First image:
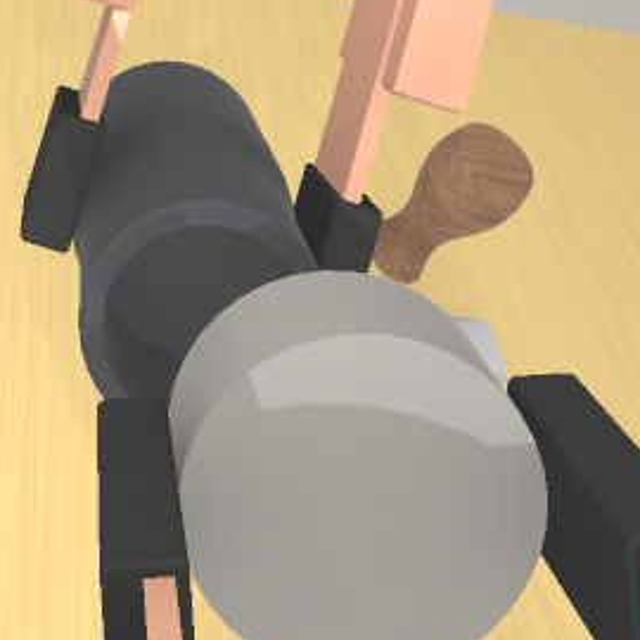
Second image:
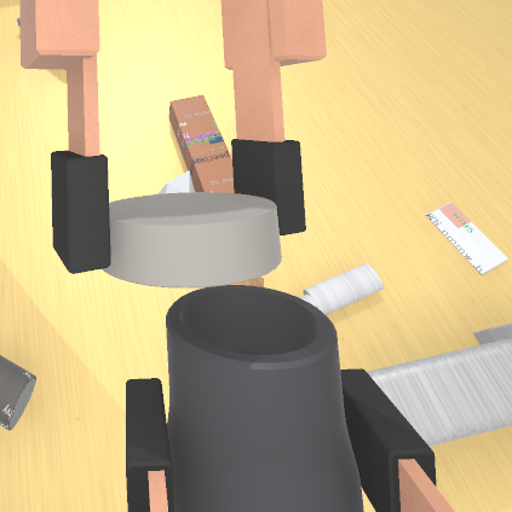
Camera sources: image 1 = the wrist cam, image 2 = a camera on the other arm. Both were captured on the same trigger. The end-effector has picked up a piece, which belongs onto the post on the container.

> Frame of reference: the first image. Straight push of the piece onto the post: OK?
Not yet. Swing the piece's rear end 2° toward the viewer, pivoting on its leading end. Move the piece 13.4 mm to the left and 6.3 mm toward the viewer. Then push it straight on.
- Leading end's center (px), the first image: (331, 426)
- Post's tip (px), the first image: (206, 328)
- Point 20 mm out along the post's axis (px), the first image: (229, 430)
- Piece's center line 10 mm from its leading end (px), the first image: (356, 493)
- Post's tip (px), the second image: (246, 316)
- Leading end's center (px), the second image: (186, 254)
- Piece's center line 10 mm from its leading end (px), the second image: (183, 213)
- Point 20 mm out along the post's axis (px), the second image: (240, 235)
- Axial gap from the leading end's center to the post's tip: 16.6 mm
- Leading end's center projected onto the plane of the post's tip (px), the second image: (190, 323)
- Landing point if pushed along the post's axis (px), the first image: (298, 342)
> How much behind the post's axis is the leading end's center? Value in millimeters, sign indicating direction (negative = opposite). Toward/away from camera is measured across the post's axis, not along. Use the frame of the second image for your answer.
-5.2
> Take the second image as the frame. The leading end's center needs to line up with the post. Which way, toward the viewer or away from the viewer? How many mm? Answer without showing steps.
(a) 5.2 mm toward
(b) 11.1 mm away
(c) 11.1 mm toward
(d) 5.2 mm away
d
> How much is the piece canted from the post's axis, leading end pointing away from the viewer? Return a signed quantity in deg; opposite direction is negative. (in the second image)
-2
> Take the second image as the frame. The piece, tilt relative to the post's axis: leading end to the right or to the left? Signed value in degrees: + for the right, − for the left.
1
